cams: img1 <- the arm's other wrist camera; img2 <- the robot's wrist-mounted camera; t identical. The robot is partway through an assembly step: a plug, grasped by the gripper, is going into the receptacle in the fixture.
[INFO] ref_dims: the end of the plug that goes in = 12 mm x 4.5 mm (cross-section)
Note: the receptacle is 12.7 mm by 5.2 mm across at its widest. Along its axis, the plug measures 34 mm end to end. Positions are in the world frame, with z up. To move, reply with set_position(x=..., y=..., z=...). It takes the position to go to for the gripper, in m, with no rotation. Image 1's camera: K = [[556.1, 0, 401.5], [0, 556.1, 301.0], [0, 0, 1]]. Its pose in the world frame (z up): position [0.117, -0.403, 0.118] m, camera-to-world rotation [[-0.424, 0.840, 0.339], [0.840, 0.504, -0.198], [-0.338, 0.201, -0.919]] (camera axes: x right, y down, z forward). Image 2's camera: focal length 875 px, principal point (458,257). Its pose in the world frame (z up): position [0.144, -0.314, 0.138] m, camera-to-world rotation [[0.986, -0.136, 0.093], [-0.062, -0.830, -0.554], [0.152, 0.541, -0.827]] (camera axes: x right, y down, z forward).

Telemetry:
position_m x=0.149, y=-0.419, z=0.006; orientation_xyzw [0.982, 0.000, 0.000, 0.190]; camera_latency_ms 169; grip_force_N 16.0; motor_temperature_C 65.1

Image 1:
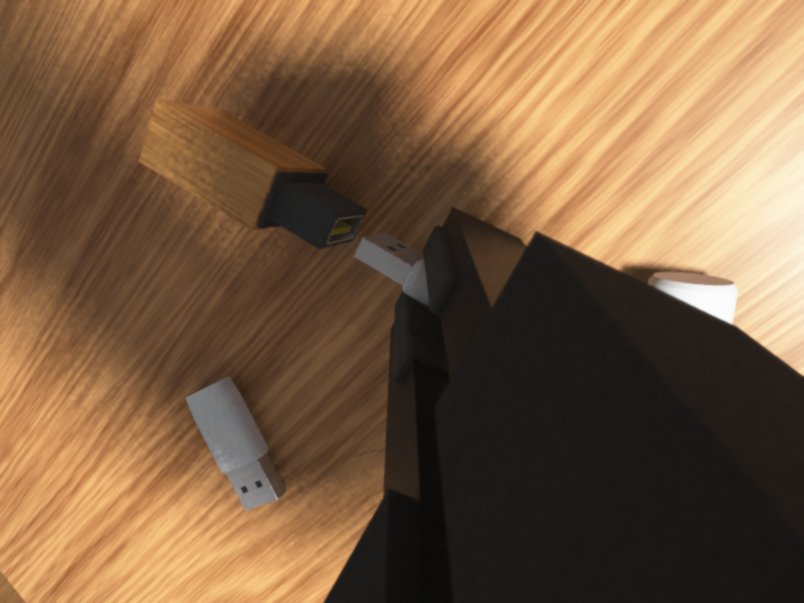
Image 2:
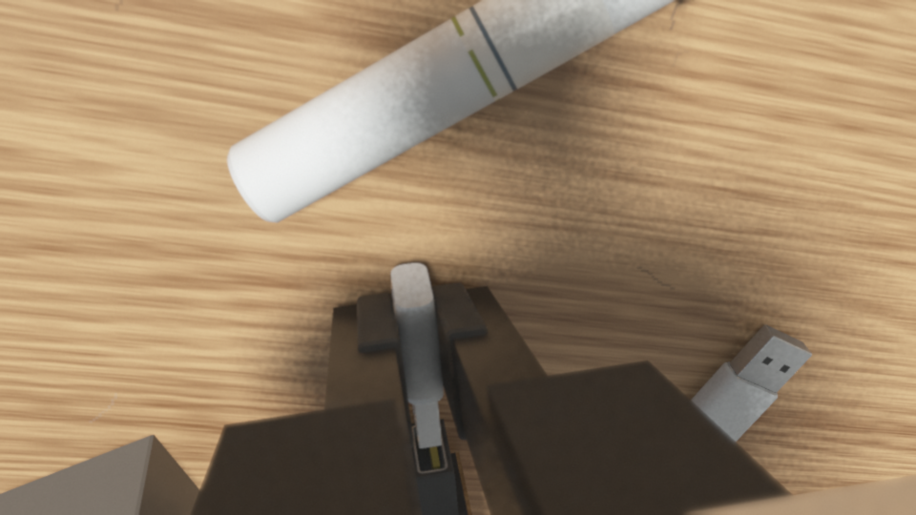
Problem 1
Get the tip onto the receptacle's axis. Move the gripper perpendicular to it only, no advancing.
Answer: set_position(x=0.149, y=-0.419, z=0.006)
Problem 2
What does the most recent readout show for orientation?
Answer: [0.982, 0.000, 0.000, 0.190]
